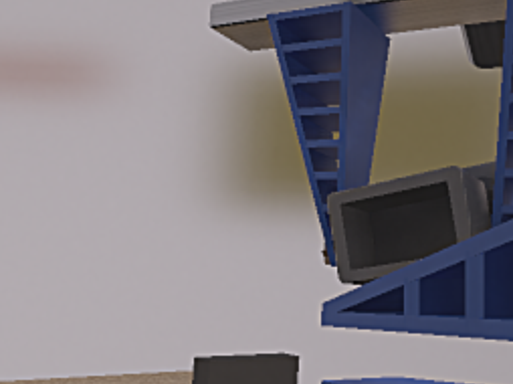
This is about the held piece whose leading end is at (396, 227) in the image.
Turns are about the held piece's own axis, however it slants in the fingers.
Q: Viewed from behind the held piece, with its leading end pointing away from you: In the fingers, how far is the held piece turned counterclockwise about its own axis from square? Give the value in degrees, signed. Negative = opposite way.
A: -13.4
